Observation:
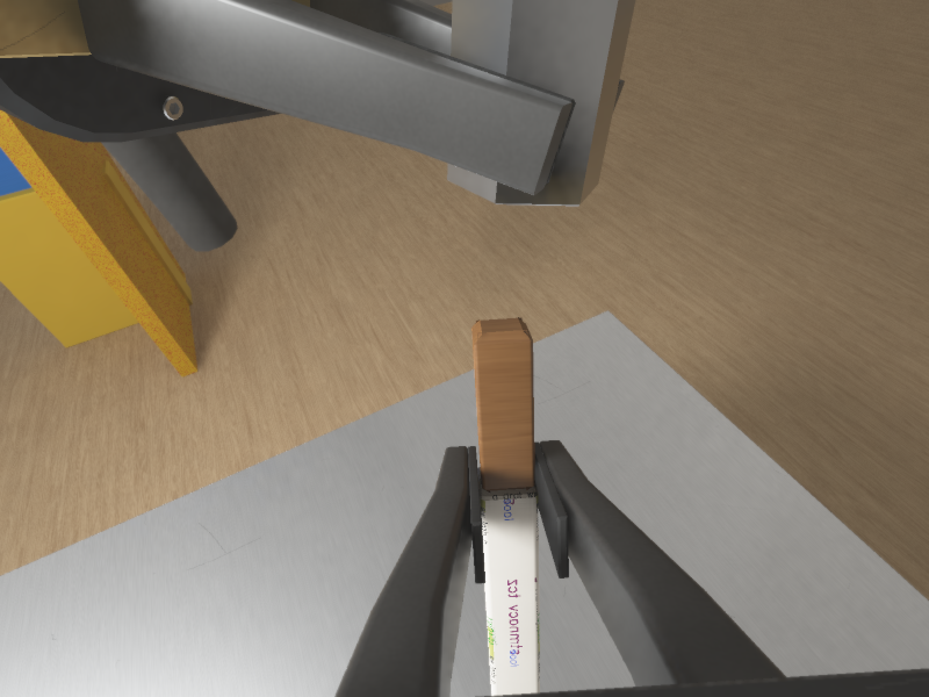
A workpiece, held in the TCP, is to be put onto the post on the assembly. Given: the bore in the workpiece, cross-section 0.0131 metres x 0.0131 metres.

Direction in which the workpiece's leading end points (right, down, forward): [-0.05, 0.82, 0.57]
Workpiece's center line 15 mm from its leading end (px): (533, 101)
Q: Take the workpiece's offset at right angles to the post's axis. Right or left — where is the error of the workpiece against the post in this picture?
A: Right
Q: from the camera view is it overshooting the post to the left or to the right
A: to the right
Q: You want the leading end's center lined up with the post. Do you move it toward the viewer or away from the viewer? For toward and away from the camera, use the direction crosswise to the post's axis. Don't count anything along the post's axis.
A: Toward
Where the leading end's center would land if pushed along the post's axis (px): (526, 320)
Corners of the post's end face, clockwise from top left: (475, 319), (521, 316), (527, 331), (477, 334)
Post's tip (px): (500, 325)
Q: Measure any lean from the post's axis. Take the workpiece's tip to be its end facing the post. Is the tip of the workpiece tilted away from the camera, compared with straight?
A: Yes
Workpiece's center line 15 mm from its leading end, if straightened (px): (522, 101)
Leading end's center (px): (523, 183)
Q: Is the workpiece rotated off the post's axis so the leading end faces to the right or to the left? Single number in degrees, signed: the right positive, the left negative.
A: -7
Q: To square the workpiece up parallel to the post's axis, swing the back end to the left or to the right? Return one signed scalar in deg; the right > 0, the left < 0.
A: -7
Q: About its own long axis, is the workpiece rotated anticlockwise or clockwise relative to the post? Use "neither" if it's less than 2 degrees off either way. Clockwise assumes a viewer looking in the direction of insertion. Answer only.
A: Anticlockwise
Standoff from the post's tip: 29.2 mm
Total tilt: 15 degrees
